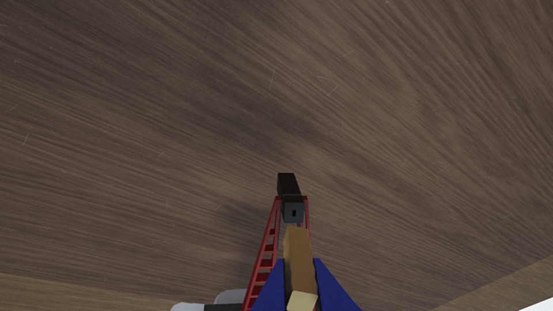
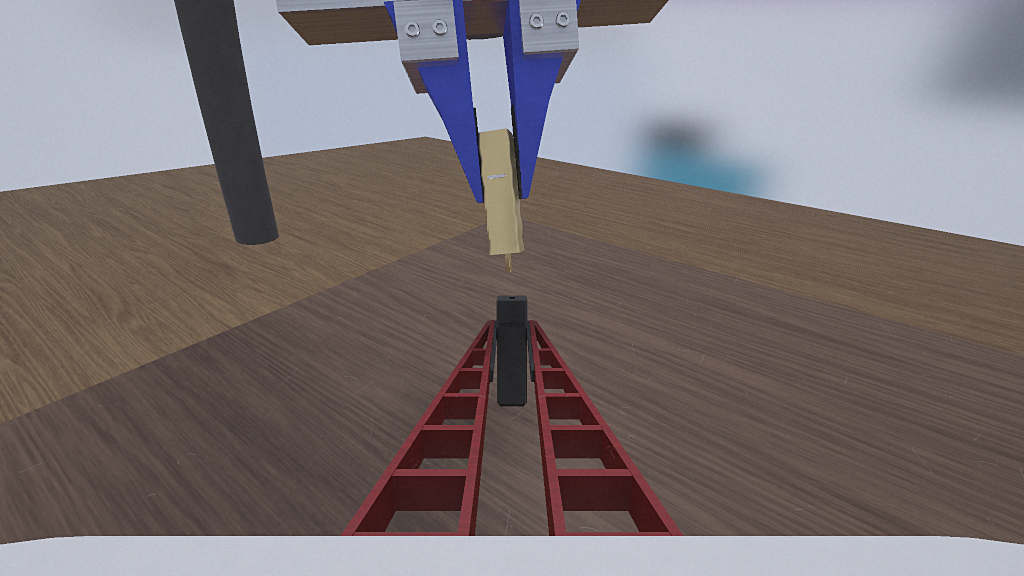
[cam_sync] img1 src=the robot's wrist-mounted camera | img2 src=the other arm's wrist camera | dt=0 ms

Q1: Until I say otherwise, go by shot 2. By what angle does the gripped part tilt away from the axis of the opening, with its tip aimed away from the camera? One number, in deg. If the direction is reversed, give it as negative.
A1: 1
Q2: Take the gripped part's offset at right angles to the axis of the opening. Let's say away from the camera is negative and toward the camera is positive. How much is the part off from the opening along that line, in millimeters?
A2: +3 mm
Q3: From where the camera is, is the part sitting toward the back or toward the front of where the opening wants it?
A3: front
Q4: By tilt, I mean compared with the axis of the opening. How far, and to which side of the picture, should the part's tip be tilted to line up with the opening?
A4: 6° to the left
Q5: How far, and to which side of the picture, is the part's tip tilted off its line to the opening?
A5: 6° to the right
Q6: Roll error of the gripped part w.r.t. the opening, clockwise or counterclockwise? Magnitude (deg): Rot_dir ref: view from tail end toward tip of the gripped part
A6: Hard to tell from this view: probably between 25 deg clockwise and 15 deg counterclockwise. A closer look or another angle would help.
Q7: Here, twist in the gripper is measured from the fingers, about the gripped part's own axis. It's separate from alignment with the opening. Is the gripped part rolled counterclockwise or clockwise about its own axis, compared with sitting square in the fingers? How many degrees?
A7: Can't tell exactly from this view: somewhere between 26 deg clockwise and 15 deg counterclockwise. A closer look or another angle would help.
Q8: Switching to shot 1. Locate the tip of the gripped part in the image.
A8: (294,227)
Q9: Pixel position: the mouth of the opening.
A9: (294,213)
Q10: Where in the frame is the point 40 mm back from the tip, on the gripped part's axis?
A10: (300,287)
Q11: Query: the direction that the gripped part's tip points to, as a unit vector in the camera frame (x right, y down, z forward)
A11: [0.00, -0.39, 0.92]
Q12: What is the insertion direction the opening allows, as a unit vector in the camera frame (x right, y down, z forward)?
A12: [-0.10, -0.37, 0.92]
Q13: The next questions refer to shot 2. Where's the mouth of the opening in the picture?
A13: (512,297)
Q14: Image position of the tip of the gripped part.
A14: (509,271)
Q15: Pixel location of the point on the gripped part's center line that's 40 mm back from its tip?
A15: (498,156)
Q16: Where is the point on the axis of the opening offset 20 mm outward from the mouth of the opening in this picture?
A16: (512,243)
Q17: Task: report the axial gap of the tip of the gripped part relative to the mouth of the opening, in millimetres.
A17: 10 mm
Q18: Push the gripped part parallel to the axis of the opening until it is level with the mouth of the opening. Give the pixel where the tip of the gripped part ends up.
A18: (509,299)
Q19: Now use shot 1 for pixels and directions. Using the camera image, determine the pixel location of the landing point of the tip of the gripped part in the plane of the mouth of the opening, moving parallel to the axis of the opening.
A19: (292,217)
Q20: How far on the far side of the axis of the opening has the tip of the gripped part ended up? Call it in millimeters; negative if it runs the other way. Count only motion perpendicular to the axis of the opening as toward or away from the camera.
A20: 2
